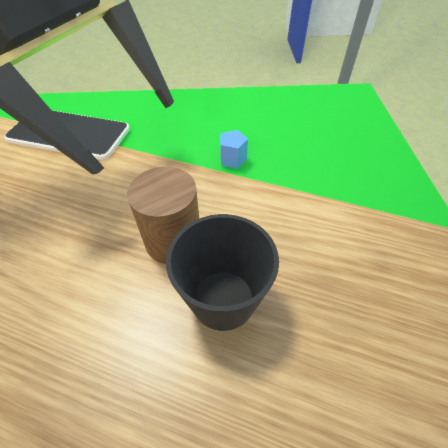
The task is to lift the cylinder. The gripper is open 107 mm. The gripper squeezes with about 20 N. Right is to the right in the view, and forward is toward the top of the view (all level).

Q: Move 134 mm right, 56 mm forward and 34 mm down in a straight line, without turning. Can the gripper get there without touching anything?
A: Yes.
